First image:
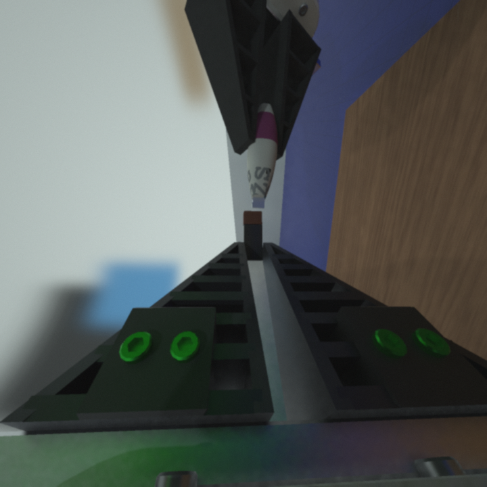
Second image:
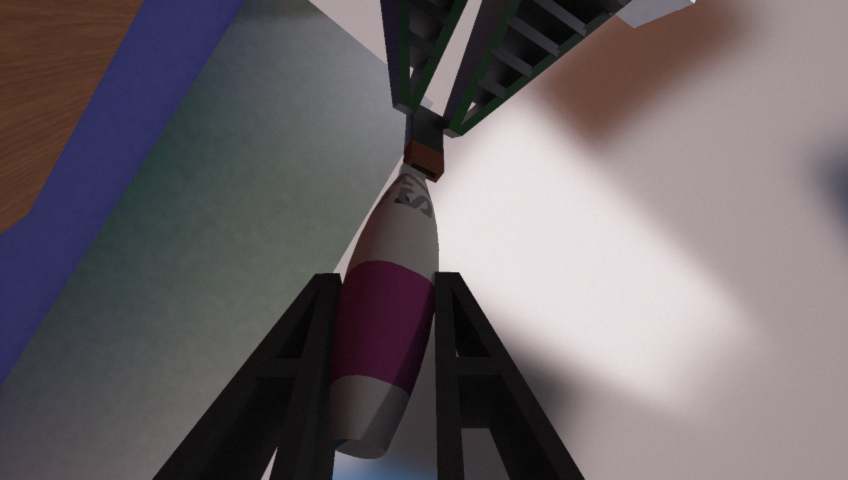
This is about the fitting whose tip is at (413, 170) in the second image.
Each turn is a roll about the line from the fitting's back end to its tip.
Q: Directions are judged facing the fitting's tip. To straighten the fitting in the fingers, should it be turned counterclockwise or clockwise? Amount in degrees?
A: clockwise, 32 deg
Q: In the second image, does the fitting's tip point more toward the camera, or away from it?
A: away
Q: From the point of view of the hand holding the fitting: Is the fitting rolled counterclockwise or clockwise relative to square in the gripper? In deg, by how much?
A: clockwise, 32 deg
